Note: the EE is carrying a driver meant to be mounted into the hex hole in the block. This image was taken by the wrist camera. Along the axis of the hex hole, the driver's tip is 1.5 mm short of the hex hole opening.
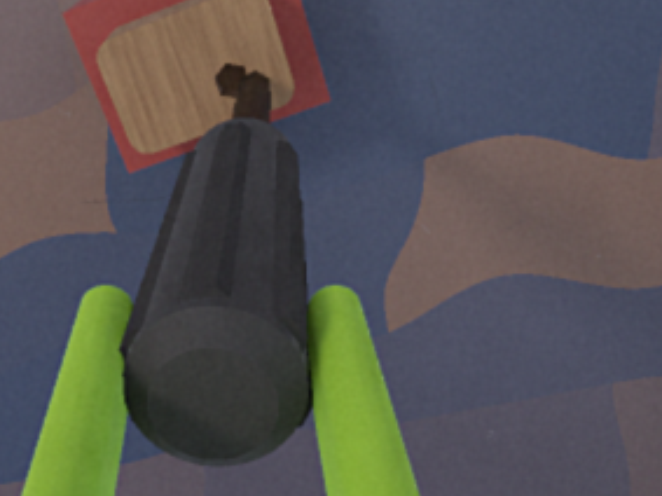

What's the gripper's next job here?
Tilt the driver's tail end 3° right, pivoting on its tip. Turn it 20° counterclockwise, as seen from its tail end. Shift the driver 6 mm left and 1 mm toward the top of the picture. Then slide it straight in.
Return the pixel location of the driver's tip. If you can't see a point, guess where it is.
(255, 86)
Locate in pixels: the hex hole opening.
(232, 80)
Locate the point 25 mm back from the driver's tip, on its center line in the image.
(251, 111)
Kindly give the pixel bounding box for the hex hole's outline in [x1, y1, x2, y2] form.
[214, 63, 249, 98]
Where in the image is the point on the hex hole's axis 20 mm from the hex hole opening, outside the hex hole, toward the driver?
(232, 98)
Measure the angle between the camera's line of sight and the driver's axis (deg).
12
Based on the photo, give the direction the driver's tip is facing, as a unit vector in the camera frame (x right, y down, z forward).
[0.06, -0.48, 0.87]
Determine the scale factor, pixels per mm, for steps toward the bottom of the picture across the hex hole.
4.2
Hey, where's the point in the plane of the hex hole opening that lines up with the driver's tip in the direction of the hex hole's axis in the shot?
(254, 85)
